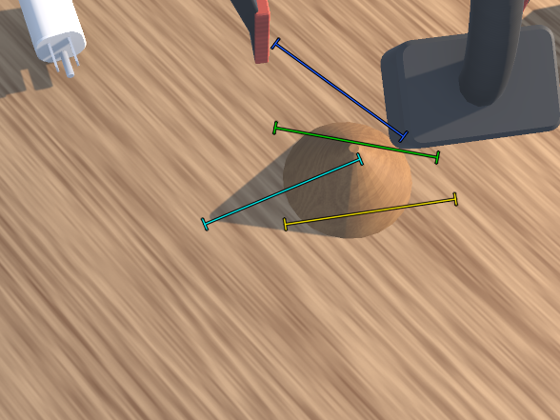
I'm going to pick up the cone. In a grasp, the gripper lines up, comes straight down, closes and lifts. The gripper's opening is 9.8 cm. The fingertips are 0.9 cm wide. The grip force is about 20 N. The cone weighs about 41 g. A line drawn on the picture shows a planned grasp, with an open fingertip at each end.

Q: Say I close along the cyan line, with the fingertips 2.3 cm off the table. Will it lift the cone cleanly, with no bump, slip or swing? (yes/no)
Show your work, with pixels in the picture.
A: Open fingertips: [204, 224] and [359, 159]
Way in: a finger hits the cone at [361, 147].
Answer: no
